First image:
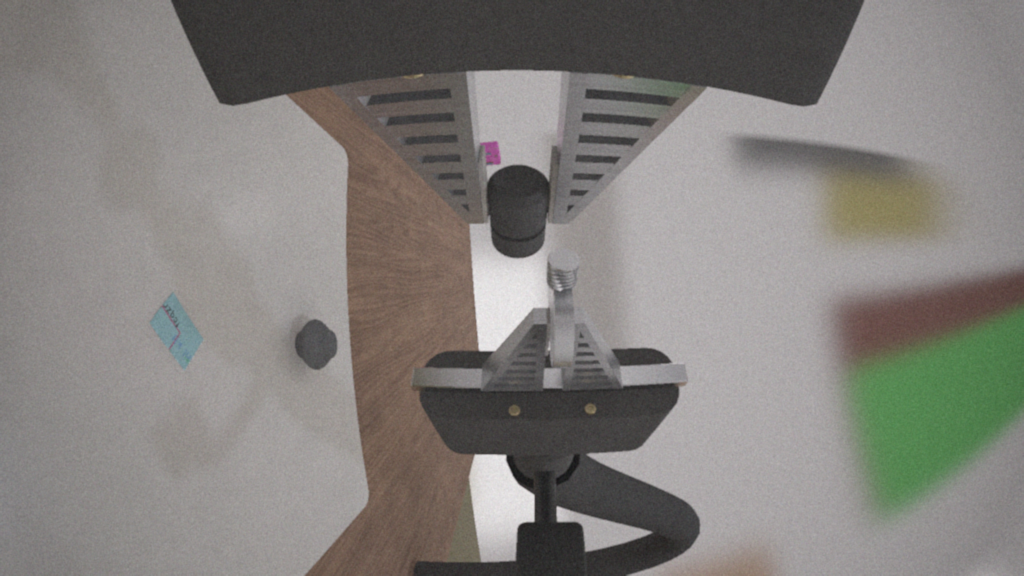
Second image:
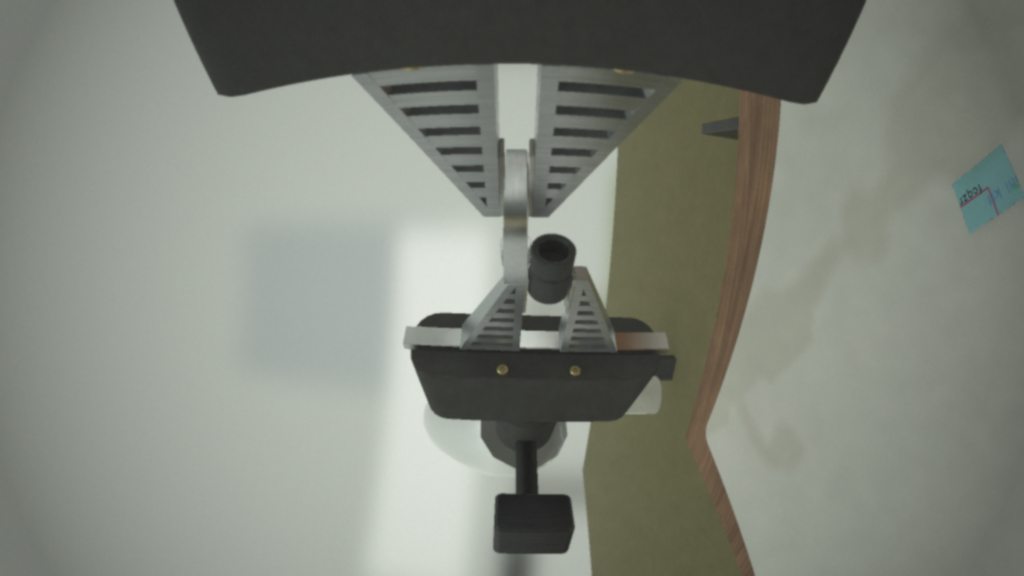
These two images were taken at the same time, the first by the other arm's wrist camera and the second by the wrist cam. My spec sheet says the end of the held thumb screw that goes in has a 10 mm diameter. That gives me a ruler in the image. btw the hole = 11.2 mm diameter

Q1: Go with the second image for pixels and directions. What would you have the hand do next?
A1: Swing the held thumb screw's tail end 10° away from the viewer, pivoting on its tip. Move the held thumb screw 12.7 mm to the right and 8.6 mm away from the viewer. Then slide it straight in.
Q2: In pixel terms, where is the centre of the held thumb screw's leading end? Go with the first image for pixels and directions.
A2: (563, 258)
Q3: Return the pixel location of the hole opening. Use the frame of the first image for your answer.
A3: (518, 237)
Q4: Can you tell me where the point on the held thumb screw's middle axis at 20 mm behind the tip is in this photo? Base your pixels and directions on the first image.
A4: (559, 301)
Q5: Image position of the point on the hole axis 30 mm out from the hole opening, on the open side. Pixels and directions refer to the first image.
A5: (517, 287)
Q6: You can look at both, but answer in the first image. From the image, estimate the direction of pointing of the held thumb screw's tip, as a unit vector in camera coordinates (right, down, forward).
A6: [-0.04, -0.65, -0.76]
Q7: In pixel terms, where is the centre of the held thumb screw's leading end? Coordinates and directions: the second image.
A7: (515, 260)
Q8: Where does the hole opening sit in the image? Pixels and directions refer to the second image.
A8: (553, 248)
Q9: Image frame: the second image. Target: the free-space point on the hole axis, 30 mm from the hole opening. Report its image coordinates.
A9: (564, 178)
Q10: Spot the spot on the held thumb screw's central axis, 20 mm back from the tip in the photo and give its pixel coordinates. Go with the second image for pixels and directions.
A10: (515, 223)
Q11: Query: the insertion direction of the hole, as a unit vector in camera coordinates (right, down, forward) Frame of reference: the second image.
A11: [-0.03, 0.63, 0.78]
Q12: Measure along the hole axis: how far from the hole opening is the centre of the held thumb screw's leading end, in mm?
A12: 0.9 mm
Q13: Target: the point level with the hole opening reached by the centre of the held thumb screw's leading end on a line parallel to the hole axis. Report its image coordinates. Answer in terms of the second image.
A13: (515, 262)
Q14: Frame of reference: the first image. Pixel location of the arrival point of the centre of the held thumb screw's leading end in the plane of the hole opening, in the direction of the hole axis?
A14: (563, 257)
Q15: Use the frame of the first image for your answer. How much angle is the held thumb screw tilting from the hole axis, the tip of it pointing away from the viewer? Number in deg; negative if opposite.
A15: 10
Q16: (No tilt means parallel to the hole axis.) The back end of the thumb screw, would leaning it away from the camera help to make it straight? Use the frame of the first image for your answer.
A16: Yes
